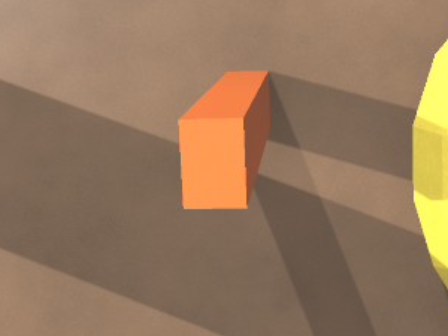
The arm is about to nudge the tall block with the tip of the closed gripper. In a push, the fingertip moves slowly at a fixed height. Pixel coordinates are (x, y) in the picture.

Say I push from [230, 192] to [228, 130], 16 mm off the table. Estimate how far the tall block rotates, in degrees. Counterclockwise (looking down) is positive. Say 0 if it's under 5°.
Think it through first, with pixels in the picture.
In the picture, it goes mostly up.
The center of mass is at [235, 125]. Projected to the push's height, it's at [245, 107].
The push's line passes left of the center of mass.
Pushing up, left of the center of mass, turns it clockwise.
Answer: -8
